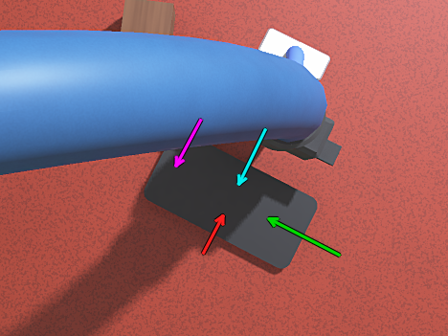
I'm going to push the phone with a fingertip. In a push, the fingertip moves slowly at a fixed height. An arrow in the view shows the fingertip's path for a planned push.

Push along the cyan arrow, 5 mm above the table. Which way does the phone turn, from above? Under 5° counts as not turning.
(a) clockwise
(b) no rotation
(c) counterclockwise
b
